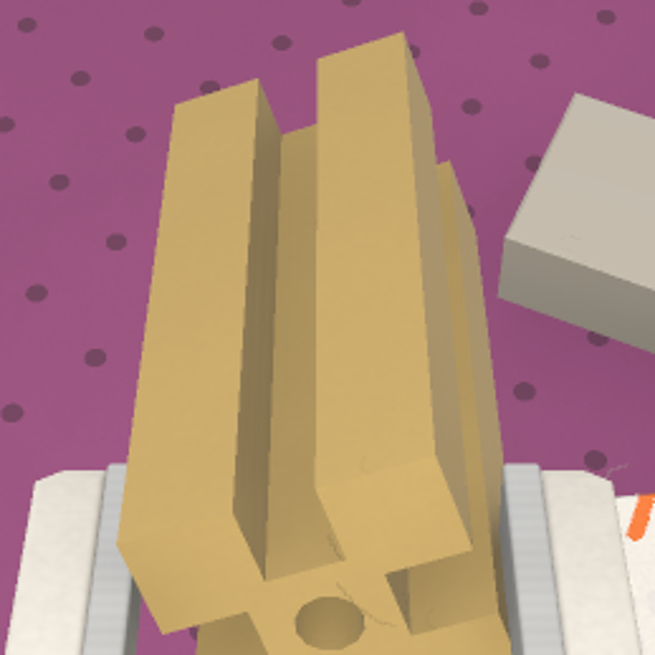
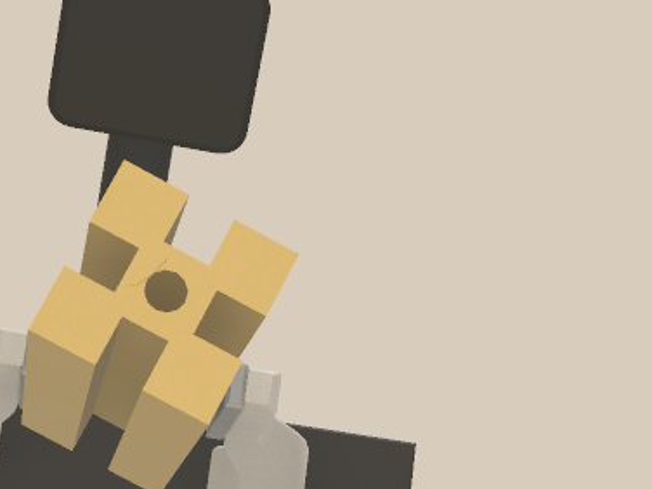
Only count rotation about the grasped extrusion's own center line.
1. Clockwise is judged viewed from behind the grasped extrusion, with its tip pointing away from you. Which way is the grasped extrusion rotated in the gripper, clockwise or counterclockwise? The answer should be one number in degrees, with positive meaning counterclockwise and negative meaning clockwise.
19
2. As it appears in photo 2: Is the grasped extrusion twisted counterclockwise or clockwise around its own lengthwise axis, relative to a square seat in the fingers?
Clockwise
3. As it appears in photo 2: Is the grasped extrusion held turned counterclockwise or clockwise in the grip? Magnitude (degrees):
Clockwise, 19°
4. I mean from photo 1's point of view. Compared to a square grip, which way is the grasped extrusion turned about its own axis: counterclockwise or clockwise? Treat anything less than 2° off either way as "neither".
Counterclockwise
